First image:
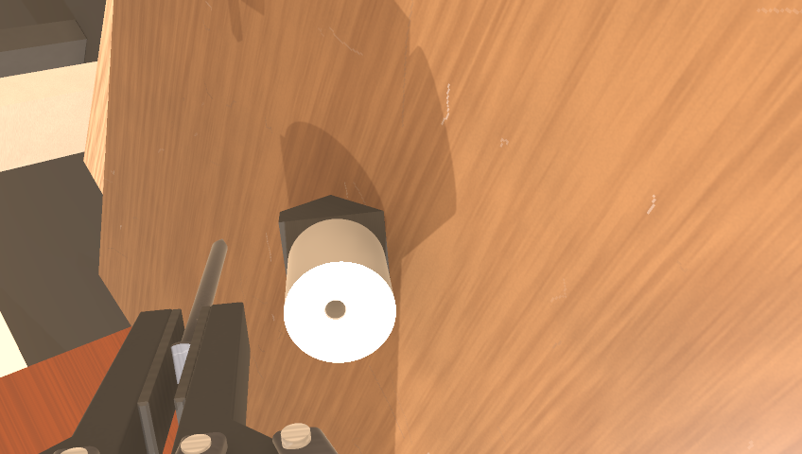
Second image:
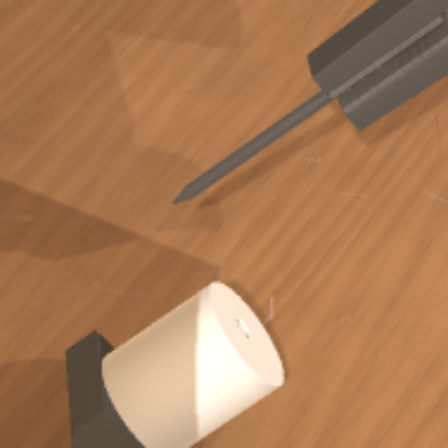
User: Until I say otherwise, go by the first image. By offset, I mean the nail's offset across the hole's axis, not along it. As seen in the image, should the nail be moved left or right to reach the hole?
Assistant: Right
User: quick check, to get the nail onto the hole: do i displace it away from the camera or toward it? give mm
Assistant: away from the camera, 20 mm
